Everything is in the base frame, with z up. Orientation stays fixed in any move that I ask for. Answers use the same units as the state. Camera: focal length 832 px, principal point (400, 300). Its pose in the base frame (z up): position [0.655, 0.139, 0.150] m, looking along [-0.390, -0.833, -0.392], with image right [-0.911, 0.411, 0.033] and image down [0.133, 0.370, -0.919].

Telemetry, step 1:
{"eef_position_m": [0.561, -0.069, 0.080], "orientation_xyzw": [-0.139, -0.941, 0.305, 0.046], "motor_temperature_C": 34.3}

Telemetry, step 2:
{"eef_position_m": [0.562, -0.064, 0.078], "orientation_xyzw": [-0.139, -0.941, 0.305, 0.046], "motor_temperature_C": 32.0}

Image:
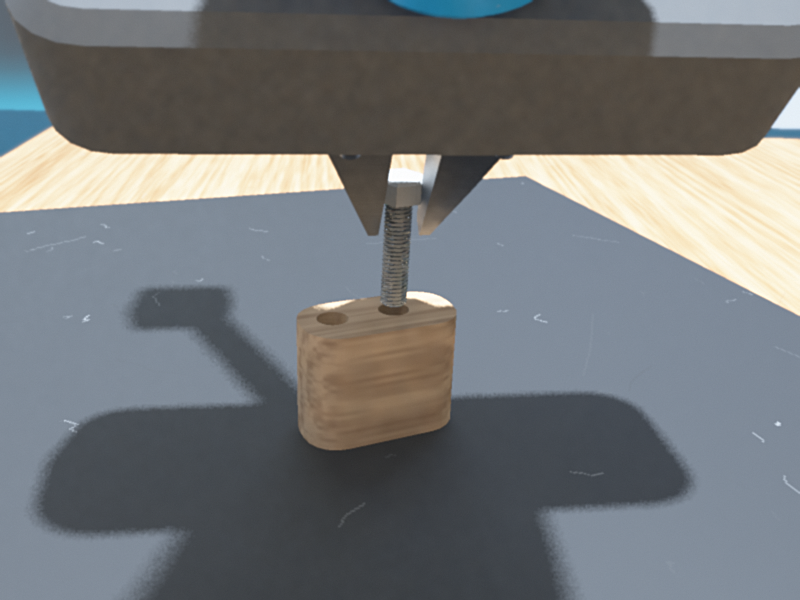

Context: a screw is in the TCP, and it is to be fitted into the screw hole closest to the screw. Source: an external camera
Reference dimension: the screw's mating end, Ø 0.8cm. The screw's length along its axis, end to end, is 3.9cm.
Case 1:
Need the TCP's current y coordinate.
-0.064

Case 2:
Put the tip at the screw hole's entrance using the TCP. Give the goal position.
[0.562, -0.063, 0.076]

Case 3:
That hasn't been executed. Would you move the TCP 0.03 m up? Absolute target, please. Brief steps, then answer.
Now at [0.562, -0.064, 0.078]
Move by [0.000, 0.000, 0.030]
x: 0.562 + 0.000 = 0.562
y: -0.064 + 0.000 = -0.064
z: 0.078 + 0.030 = 0.108
=> [0.562, -0.064, 0.108]

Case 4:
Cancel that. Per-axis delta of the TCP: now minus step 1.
[0.001, 0.005, -0.002]
